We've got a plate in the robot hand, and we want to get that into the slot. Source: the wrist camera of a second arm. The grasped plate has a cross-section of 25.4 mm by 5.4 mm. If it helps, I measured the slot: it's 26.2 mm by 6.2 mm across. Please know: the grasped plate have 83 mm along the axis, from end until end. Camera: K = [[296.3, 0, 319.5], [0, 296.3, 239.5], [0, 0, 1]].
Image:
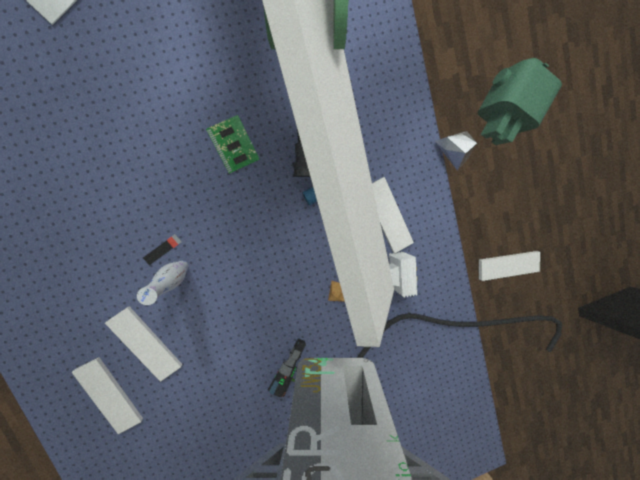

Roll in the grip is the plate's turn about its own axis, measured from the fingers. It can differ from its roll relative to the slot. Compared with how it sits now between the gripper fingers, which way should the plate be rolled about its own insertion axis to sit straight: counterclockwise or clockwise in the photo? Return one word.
counterclockwise

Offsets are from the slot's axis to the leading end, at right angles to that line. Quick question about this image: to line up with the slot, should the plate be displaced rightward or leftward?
It should be displaced leftward.

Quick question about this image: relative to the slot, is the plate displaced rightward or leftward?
It's displaced rightward.

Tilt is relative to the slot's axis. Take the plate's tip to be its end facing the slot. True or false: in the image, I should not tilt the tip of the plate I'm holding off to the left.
False

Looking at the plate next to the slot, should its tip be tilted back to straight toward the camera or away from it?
Its tip should be tilted back toward the camera.

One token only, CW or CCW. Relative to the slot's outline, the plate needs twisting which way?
CCW

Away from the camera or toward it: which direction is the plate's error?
Away from the camera.

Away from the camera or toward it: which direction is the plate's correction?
Toward the camera.
